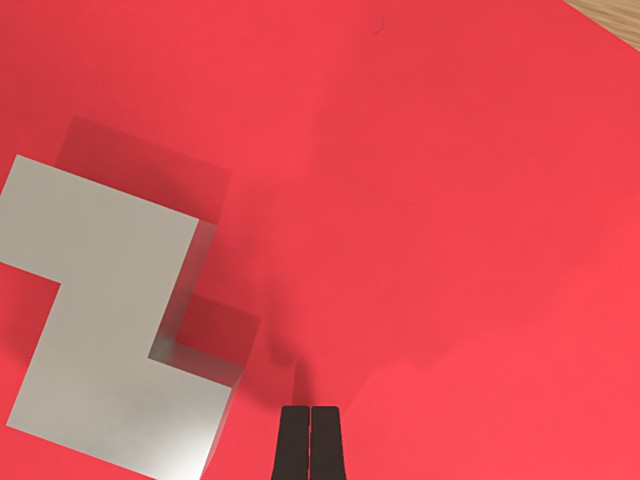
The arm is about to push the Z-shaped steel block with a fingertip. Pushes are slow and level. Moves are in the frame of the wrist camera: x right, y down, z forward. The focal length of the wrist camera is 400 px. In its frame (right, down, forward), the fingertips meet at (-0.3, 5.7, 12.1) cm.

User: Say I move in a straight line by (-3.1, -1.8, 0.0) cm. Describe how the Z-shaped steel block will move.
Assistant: It slides along with almost no turn.
